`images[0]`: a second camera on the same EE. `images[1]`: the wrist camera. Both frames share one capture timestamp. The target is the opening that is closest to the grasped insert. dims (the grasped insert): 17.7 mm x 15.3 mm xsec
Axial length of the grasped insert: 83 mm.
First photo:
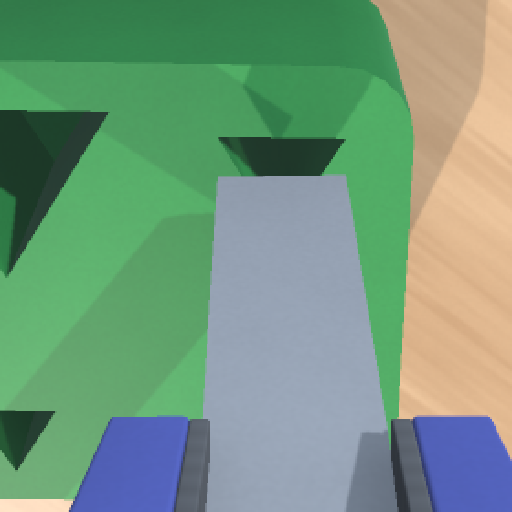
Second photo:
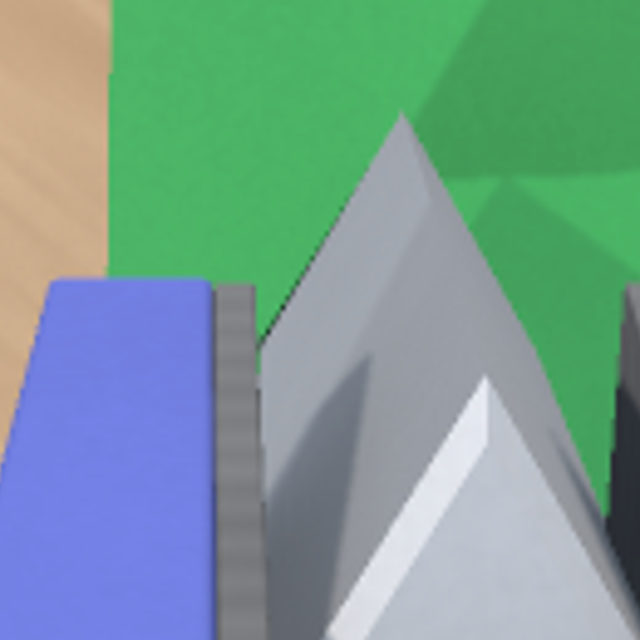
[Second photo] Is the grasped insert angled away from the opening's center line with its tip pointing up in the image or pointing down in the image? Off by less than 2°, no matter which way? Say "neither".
neither

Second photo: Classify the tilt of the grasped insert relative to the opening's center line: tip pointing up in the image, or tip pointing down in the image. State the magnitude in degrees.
0.8° down

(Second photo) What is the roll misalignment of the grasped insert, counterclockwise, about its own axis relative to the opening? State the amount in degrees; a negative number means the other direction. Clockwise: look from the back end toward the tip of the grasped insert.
1.2
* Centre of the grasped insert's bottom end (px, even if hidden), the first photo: x=281, y=204
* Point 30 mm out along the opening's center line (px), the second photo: x=422, y=376
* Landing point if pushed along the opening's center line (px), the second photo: x=393, y=251
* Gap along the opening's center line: 6.1 mm
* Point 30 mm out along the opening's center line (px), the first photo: x=282, y=296
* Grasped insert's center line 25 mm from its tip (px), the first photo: x=287, y=318
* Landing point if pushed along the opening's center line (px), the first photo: x=281, y=182

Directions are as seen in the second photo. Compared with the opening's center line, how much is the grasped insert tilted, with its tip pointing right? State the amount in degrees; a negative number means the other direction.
1.1

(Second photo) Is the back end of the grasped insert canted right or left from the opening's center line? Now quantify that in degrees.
1.1° left
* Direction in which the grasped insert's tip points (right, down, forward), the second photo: [0.03, -0.26, 0.96]
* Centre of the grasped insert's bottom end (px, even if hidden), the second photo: x=398, y=268
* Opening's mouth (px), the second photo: x=394, y=277
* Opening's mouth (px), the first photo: x=280, y=171
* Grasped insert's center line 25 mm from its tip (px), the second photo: x=415, y=344

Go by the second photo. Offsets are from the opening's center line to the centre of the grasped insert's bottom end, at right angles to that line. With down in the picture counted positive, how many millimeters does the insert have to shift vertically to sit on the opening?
1.7 mm

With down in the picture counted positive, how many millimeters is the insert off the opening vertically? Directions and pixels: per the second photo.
-1.7 mm

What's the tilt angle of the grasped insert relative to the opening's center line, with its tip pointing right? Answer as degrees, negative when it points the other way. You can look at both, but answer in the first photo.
-1.1

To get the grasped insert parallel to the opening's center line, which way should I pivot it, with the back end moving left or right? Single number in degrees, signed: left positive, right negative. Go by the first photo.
1.1
